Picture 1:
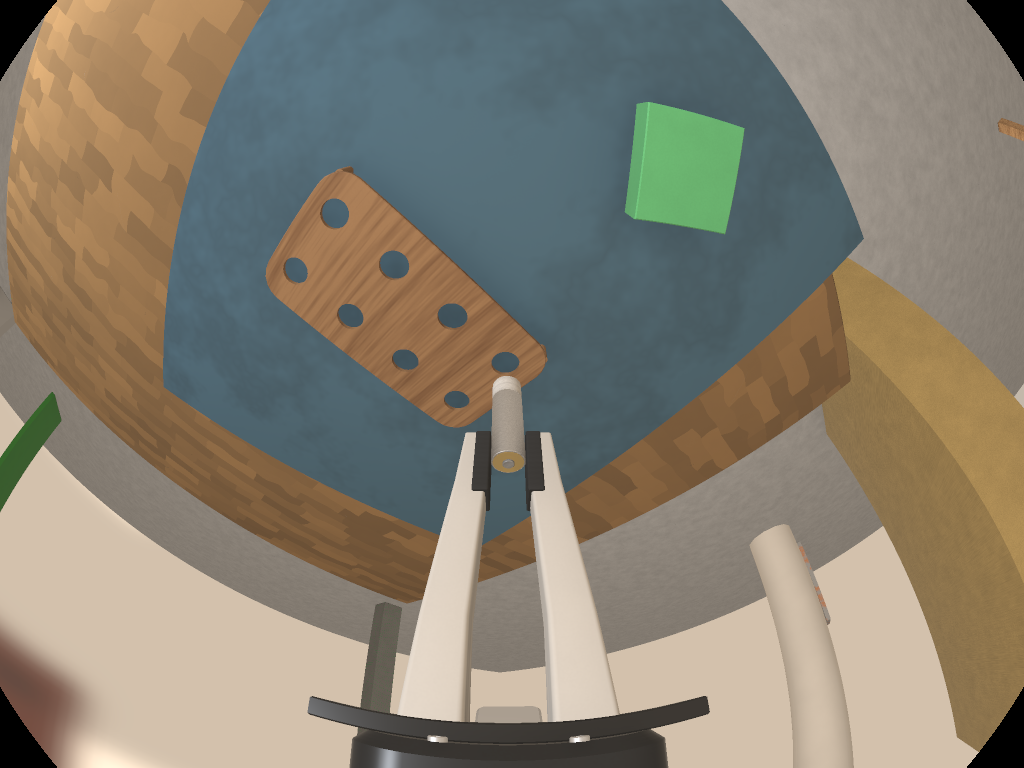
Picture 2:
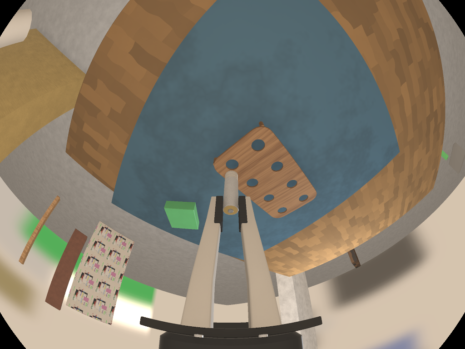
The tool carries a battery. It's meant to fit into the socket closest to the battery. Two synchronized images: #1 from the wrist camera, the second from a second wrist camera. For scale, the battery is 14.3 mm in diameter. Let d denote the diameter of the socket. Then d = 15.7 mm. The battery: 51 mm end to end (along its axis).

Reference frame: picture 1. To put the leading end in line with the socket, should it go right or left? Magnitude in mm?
Left, 1 mm
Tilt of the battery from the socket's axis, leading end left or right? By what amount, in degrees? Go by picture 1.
Left, 1°
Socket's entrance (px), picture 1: x=505, y=363
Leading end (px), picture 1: x=506, y=386
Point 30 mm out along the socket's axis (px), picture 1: x=505, y=398
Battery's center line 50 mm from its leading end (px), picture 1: x=508, y=462
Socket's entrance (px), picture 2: x=232, y=164
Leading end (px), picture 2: x=231, y=175
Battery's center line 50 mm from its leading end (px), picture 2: x=230, y=210
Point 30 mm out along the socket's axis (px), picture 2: x=232, y=180
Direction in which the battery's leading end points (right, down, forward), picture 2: [0.01, -0.62, 0.78]
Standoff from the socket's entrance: 21 mm
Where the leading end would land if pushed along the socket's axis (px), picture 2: x=231, y=164
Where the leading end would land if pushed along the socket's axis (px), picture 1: x=506, y=363
